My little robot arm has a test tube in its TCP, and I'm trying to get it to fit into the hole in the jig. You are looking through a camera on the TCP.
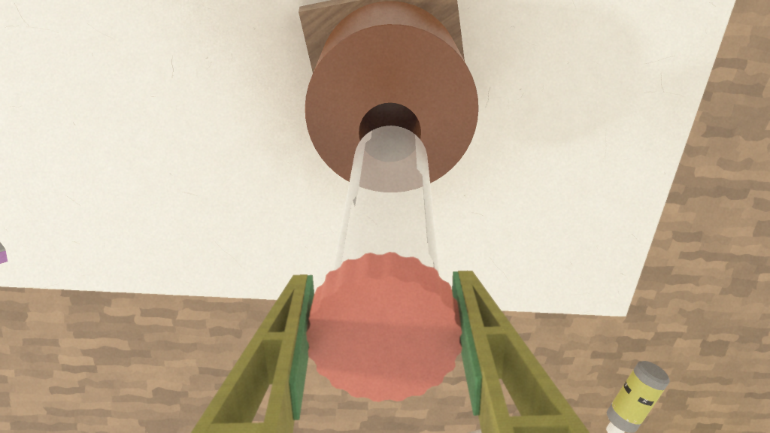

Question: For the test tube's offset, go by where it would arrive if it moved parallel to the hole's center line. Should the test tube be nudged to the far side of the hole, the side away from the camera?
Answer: Yes
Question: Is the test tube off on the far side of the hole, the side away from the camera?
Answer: No
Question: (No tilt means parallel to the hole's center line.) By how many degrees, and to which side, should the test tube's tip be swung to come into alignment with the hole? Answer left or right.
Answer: 1.6 degrees, left
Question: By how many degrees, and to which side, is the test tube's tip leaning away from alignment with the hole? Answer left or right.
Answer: 1.6 degrees, right
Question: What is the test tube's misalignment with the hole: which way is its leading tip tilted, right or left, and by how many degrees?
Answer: Right, 1.6 degrees
